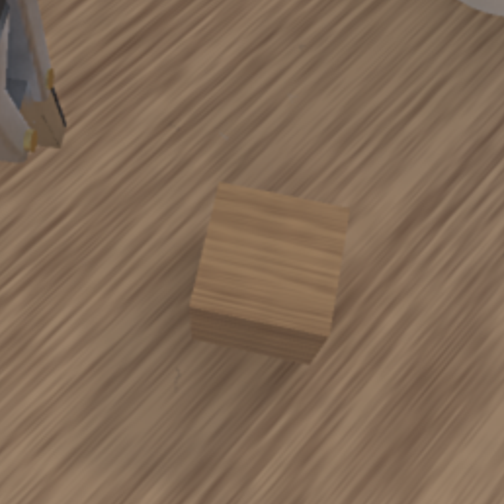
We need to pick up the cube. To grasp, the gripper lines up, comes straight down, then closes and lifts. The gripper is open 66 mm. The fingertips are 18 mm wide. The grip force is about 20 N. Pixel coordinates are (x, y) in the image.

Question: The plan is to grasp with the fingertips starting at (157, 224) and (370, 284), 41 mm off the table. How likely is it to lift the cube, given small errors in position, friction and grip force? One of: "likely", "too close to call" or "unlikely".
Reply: too close to call
